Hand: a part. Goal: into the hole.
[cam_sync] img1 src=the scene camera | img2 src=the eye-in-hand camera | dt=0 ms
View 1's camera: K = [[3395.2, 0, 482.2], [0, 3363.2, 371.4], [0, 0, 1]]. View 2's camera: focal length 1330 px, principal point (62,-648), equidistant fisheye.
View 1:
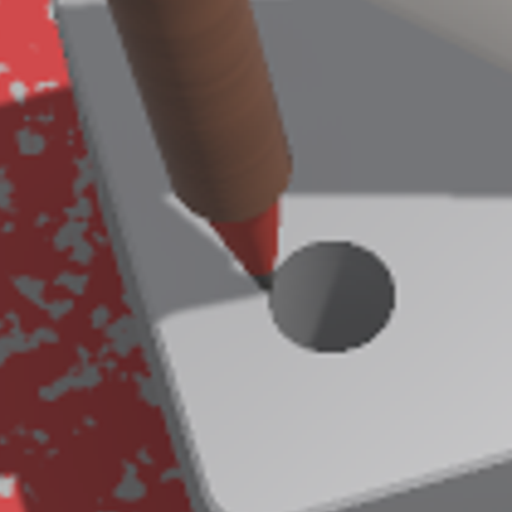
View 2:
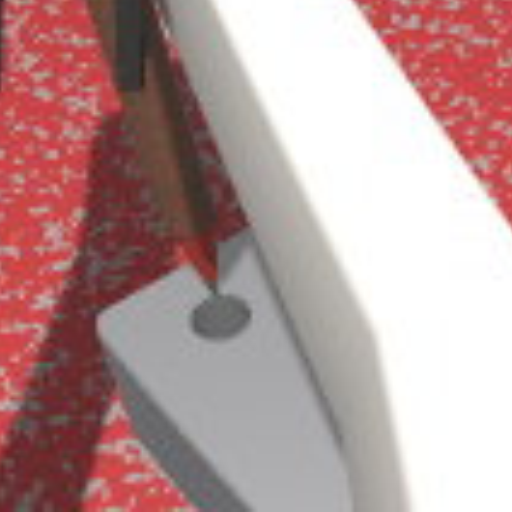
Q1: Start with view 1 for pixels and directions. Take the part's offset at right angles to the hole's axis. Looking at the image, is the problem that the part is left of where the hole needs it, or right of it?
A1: It's left of it.
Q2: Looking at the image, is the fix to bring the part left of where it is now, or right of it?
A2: The fix is to bring it right.
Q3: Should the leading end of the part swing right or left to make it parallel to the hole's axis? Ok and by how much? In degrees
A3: 4° left
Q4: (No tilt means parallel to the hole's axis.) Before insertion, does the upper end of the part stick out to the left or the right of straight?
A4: left
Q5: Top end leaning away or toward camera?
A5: toward
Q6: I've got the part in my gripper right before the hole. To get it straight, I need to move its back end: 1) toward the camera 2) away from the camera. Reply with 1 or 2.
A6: 2
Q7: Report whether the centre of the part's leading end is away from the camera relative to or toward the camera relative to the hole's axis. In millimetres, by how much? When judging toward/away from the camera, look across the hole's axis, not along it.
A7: 1 mm away
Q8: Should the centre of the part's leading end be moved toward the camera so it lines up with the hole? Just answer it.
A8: yes
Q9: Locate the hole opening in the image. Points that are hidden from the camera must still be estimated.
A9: (331,296)
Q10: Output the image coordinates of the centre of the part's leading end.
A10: (267,287)
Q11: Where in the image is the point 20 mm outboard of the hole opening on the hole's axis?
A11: (314,141)
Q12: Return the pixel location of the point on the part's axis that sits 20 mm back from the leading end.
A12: (224,147)
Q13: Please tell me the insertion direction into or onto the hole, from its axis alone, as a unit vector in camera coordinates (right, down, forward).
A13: [0.01, 0.43, 0.90]
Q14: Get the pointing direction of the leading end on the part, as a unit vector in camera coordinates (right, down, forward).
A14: [0.07, 0.39, 0.92]
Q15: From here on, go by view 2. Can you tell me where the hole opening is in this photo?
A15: (220,317)
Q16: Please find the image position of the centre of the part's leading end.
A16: (215,294)
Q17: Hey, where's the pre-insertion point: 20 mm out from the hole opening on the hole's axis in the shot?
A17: (199,230)
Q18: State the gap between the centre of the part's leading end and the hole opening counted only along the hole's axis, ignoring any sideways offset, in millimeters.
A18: 0
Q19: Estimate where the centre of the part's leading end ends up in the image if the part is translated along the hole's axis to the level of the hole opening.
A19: (216,294)
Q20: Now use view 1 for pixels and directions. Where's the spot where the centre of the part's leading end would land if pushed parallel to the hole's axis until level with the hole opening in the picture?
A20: (268,289)
